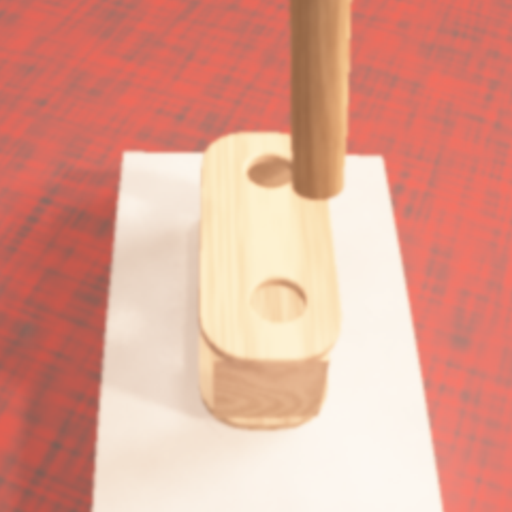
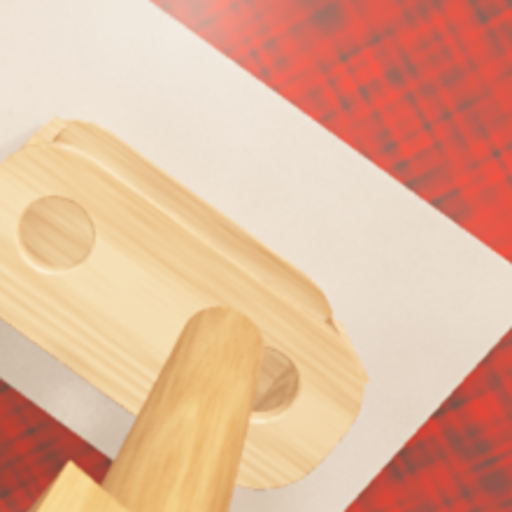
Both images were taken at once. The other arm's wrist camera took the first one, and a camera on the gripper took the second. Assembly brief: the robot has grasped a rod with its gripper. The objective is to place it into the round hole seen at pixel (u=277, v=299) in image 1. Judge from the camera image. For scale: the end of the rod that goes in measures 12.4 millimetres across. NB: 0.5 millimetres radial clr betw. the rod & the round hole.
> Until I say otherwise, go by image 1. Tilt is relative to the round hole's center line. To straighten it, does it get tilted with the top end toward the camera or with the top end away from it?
Top toward
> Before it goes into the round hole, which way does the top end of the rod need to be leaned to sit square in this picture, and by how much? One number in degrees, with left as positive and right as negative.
-5.6°
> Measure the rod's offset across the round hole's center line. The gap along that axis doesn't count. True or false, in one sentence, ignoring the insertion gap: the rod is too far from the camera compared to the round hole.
True, it is too far from the camera.
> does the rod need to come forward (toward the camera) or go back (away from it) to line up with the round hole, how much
forward, 17.1 mm
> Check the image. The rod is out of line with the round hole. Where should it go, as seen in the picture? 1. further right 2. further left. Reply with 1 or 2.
2
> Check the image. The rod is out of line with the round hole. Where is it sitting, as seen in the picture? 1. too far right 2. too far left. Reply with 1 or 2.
1
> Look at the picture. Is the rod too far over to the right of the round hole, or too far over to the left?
right
